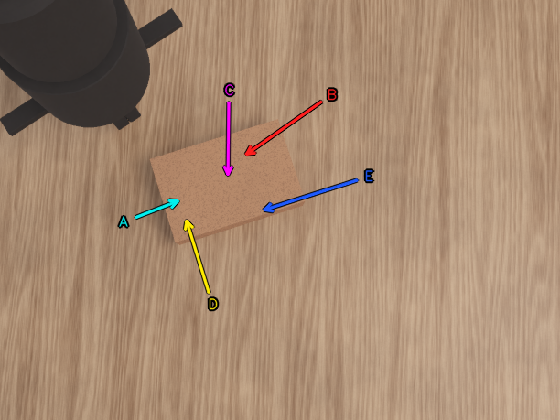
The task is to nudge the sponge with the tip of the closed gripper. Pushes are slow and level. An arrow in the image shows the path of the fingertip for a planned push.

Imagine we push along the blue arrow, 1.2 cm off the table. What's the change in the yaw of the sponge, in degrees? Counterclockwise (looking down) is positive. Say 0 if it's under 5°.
-18
